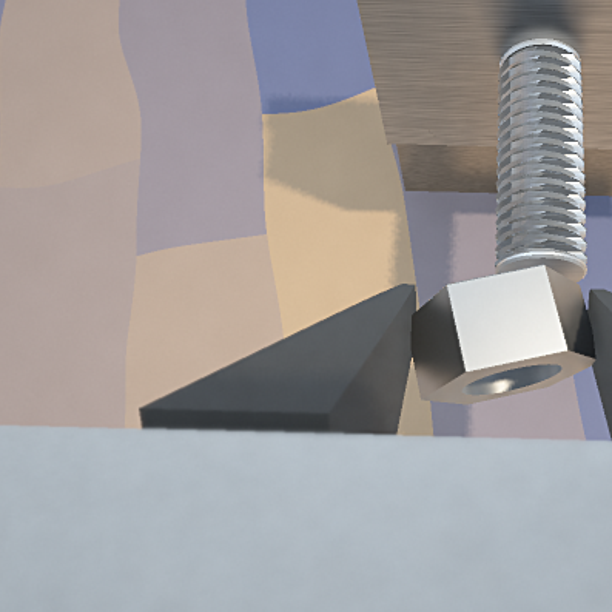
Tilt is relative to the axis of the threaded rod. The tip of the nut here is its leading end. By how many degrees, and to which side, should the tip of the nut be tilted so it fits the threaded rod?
14° to the right
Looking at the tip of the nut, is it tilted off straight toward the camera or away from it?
Toward
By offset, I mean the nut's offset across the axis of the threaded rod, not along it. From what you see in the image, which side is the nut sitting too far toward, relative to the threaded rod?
The left
